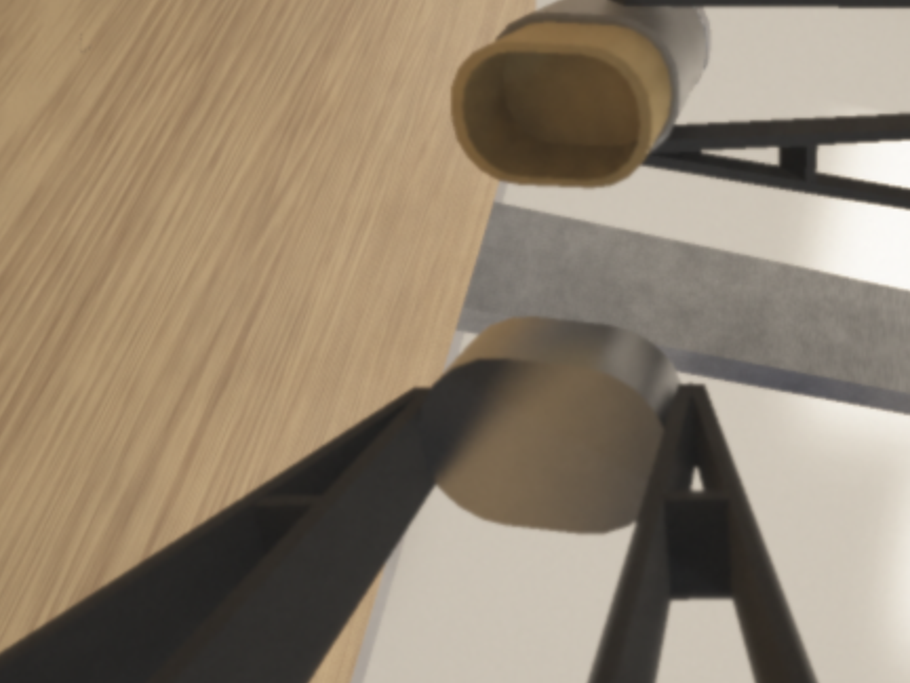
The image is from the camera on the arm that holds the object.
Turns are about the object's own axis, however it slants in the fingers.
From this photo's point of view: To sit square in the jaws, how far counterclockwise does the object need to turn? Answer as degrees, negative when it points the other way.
7
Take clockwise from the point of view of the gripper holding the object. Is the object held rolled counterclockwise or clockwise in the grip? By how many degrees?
Clockwise, 7 degrees
